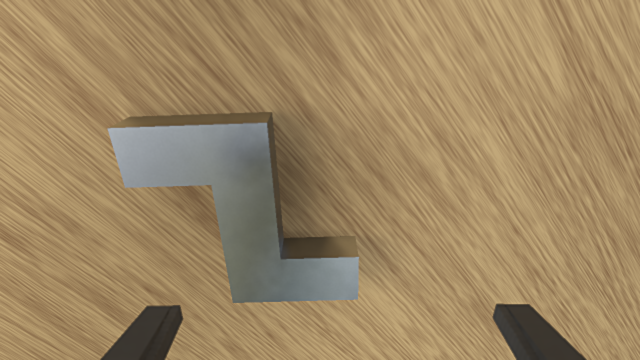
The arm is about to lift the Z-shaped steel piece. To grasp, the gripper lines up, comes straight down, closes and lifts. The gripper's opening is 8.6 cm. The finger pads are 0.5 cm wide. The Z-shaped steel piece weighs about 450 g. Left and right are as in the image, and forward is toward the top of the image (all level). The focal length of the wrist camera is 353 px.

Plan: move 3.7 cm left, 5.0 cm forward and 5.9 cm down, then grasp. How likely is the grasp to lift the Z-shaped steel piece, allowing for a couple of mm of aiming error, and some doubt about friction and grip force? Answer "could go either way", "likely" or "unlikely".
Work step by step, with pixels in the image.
Open fingertips: (116, 88) and (349, 87)
Their height above the table: 0.7 cm
Way in: clear.
Between the pads: nothing. They close 0.8 cm to the side of it.
Answer: unlikely

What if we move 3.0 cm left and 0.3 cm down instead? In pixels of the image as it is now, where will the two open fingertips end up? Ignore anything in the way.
(80, 304) and (382, 303)

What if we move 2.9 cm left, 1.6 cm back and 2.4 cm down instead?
(131, 294) and (372, 293)

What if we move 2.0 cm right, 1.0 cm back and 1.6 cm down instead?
(265, 296) and (525, 295)

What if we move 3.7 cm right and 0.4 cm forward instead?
(316, 299) and (632, 298)
